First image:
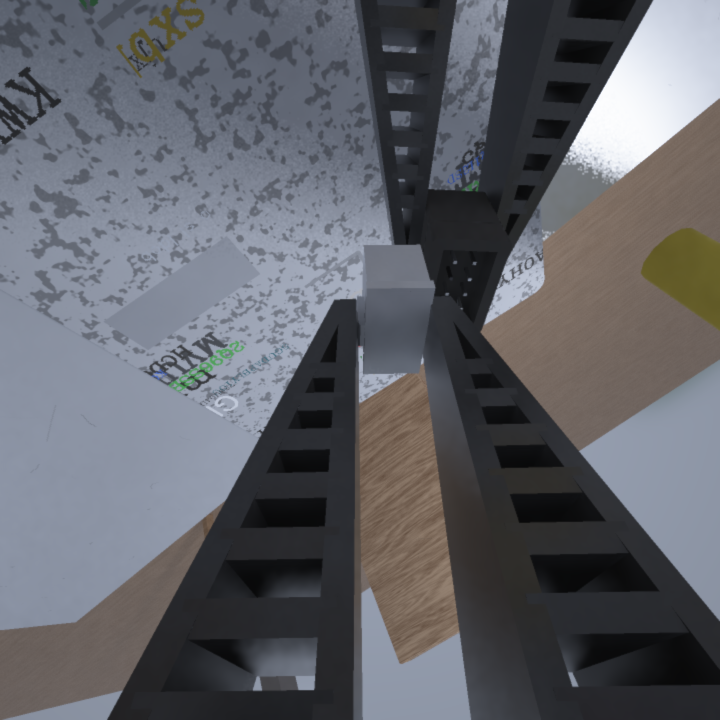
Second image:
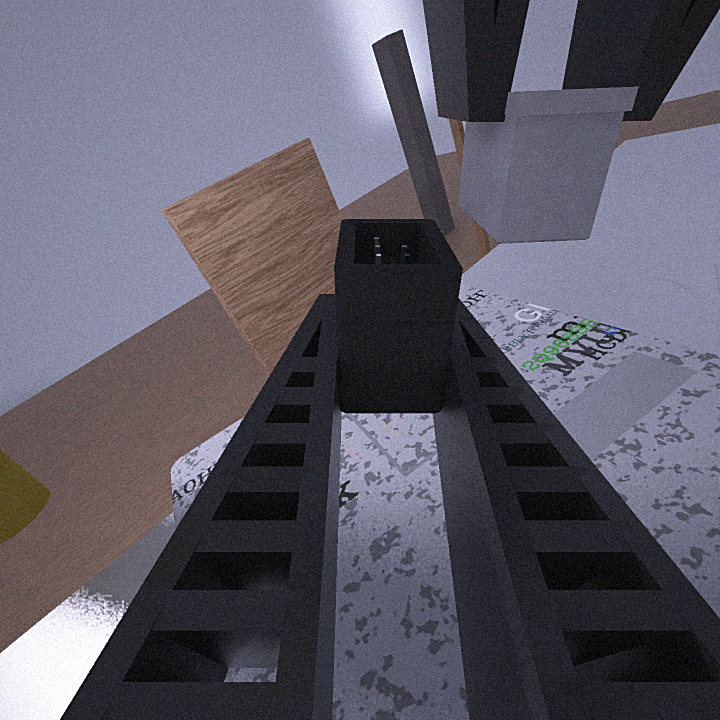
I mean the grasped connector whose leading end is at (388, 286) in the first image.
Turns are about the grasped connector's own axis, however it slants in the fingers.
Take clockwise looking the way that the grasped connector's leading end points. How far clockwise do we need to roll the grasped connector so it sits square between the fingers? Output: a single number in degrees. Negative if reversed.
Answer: -3
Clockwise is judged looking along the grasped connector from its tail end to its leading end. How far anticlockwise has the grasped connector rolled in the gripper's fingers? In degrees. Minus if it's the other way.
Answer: -3
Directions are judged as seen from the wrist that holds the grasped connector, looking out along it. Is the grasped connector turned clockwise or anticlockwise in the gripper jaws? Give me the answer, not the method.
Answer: Clockwise
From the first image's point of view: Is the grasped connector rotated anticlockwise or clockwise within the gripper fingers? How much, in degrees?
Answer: 3 degrees clockwise
